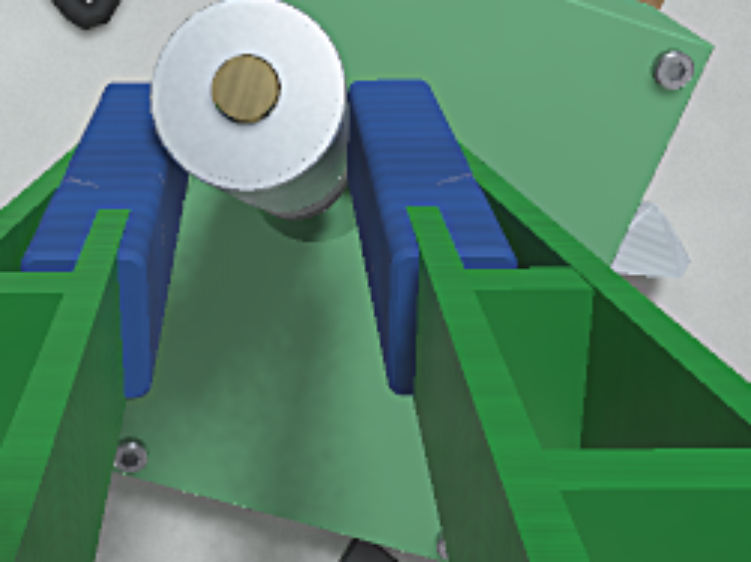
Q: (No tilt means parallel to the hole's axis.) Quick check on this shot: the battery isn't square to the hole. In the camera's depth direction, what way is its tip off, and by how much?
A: Away from the camera, 31°
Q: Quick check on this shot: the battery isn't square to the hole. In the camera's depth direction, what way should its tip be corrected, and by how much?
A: Toward the camera, 31°
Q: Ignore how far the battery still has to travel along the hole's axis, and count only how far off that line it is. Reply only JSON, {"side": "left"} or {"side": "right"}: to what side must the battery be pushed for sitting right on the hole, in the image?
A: {"side": "right"}
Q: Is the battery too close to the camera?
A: Yes.
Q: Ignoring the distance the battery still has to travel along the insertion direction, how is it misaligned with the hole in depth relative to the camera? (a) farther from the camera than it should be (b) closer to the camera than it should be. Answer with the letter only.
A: b
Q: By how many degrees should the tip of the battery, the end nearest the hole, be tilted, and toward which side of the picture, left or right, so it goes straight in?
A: 3° to the left
